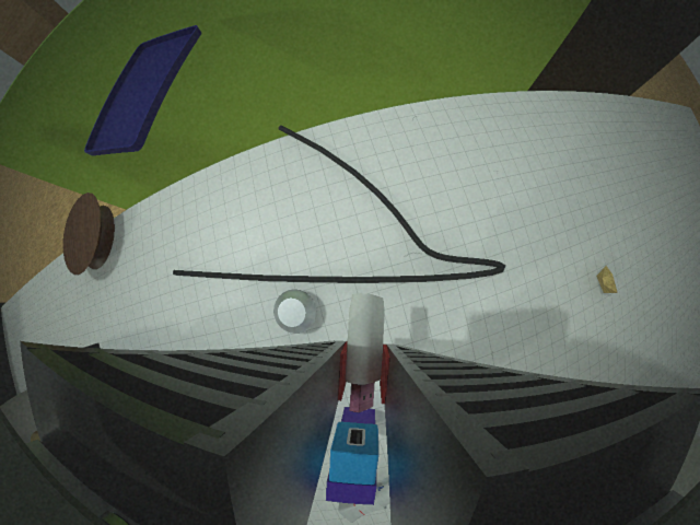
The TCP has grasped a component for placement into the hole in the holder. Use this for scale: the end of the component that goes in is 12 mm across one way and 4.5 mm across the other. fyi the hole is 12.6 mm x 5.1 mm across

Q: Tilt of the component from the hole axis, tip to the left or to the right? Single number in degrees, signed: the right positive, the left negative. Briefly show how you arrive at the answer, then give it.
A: Tip at [361, 409]
30 mm back along its center line: [366, 336]
If it were straight, that would be at [367, 337]
The difference has a component of 1.1 px to the left
At about 2.57 px/mm, that's 1.1 / 2.57 = 0.4 mm
Its rear end leans asin(0.4 / 30) = 1° that way, so its tip points to the right
Answer: +1

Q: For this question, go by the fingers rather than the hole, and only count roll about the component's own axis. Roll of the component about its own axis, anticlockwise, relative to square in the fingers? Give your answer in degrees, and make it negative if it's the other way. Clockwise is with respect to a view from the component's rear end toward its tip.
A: -28

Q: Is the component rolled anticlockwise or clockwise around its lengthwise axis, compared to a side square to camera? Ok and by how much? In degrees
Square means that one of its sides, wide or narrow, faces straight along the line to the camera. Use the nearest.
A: clockwise, 28 degrees

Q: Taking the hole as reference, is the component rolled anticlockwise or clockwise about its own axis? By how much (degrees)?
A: clockwise, 28 degrees

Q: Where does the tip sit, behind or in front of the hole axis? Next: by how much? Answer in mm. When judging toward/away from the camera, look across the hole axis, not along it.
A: in front, 2.1 mm

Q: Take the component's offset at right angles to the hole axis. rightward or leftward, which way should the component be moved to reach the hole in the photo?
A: leftward

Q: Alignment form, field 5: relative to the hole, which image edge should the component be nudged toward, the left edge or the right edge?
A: Left edge

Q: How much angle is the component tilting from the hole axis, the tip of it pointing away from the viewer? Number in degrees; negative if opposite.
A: -10

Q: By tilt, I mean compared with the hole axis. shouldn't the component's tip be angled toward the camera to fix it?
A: no
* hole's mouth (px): [356, 436]
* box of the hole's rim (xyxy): [349, 429, 362, 444]
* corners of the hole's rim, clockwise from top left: [351, 429], [362, 430], [361, 444], [349, 443]
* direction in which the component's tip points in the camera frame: [-0.06, 0.97, -0.25]
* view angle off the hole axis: 59 degrees
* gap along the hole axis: 14.7 mm
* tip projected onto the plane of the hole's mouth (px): [358, 439]
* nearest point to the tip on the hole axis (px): [359, 406]
